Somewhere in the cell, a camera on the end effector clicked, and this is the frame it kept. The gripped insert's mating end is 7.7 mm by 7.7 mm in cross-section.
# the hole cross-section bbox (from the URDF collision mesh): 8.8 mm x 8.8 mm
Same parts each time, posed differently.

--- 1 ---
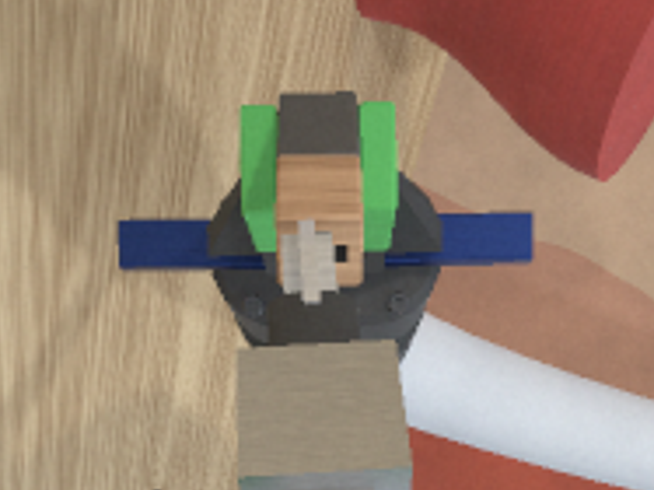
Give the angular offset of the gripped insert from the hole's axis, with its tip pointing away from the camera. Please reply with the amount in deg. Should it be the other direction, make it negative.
-2
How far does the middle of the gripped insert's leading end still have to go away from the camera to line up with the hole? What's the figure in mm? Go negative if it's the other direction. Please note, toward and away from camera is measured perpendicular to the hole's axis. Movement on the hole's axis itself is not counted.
4.6
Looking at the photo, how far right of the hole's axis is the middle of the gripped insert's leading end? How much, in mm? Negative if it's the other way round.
-2.0
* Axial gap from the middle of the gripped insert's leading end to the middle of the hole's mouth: 2.4 mm

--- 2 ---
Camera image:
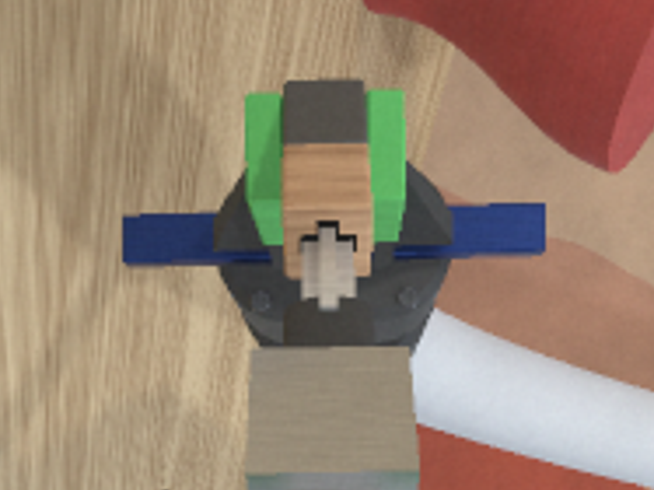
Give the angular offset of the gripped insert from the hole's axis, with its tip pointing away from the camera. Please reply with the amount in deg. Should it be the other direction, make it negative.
0
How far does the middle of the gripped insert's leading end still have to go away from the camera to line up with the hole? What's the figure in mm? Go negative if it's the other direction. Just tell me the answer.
-0.5
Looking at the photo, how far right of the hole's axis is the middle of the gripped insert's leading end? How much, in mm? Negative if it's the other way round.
0.0
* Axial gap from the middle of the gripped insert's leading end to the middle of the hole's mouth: 0.2 mm

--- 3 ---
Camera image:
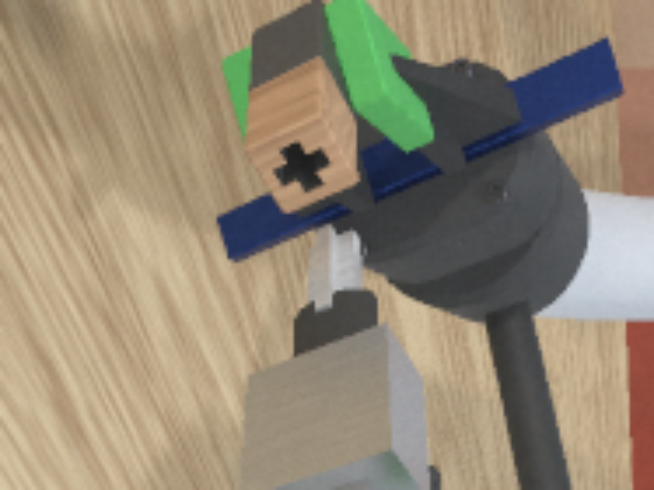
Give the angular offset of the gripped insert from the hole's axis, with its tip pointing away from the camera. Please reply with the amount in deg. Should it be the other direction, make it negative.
0
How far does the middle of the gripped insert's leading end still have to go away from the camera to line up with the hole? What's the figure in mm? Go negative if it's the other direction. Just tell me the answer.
-5.1
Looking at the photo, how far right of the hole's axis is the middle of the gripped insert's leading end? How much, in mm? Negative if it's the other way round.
5.1
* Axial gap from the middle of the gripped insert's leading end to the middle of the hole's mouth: 12.0 mm
